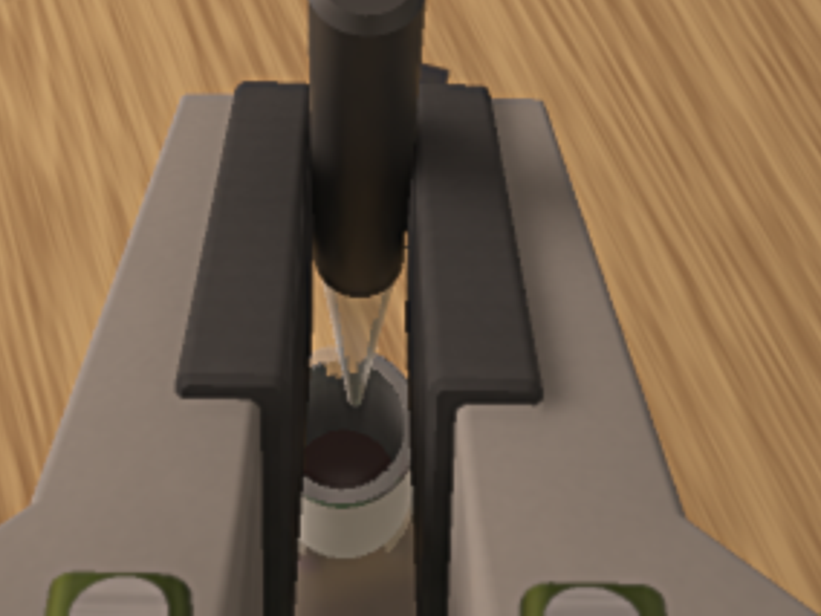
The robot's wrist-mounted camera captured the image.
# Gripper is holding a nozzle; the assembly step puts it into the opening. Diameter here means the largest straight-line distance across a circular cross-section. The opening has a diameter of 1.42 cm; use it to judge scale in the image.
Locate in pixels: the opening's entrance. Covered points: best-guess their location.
(342, 423)

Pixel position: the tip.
(354, 399)

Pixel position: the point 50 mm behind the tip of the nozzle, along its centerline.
(361, 180)

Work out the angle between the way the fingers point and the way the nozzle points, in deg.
59°

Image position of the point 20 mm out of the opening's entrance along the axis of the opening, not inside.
(341, 377)

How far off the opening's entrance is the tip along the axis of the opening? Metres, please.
Unclear when looking along the axis: about 0.000 to 0.007 m. A look from the side would help.

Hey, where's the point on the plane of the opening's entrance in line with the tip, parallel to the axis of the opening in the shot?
(354, 407)

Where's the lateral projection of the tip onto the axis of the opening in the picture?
(342, 415)

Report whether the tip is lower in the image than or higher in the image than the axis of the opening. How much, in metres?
higher, 0.002 m

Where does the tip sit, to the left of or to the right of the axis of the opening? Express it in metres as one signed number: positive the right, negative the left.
+0.001

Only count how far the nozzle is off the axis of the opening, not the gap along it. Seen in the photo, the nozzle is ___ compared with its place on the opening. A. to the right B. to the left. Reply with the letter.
A

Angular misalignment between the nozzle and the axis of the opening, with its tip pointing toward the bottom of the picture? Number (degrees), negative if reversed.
+7

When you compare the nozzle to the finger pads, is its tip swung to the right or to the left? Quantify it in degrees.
0°
